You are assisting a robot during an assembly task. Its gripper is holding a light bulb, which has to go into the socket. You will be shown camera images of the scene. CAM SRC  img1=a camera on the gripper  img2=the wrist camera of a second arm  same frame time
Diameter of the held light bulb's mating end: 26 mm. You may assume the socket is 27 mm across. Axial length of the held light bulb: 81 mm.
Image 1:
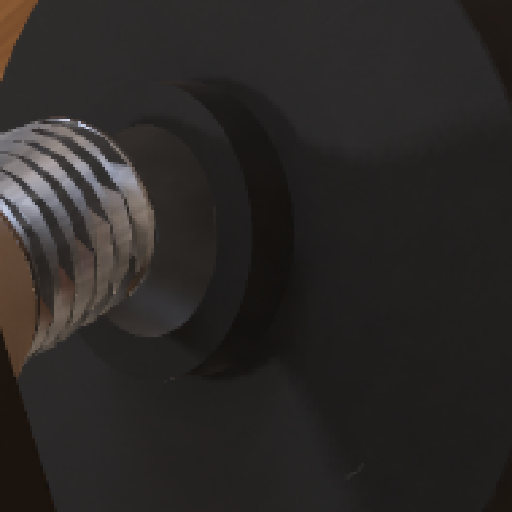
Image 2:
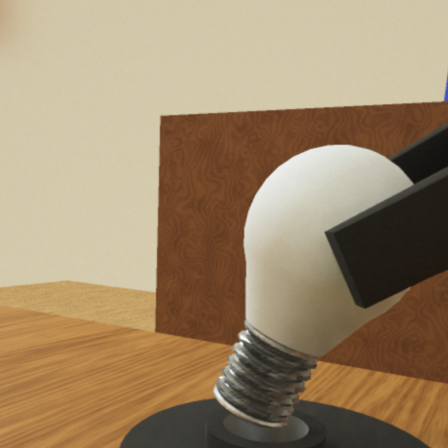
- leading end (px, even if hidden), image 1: [77, 210]
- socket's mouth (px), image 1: [142, 231]
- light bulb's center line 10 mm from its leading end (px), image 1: [29, 236]
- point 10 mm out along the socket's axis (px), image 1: [81, 234]
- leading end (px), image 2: [248, 406]
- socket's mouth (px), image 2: [265, 424]
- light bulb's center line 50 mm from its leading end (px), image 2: [322, 260]
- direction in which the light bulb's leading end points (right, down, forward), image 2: [-0.41, 0.87, 0.28]
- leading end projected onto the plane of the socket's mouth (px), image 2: [247, 425]
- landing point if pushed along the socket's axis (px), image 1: [114, 209]
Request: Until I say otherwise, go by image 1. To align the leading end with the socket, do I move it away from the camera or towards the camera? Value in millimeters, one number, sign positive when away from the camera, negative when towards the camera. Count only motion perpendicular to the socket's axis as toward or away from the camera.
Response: -5.3
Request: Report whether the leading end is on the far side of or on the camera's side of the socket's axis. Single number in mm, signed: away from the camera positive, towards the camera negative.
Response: 5.3
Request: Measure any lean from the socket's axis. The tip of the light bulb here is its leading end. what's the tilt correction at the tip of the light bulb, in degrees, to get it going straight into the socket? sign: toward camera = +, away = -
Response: +13°
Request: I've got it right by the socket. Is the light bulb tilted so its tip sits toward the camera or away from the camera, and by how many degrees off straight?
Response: Tip away from the camera, 13°
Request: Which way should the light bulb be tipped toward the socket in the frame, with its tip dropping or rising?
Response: dropping
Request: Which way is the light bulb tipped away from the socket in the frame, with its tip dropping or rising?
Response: rising
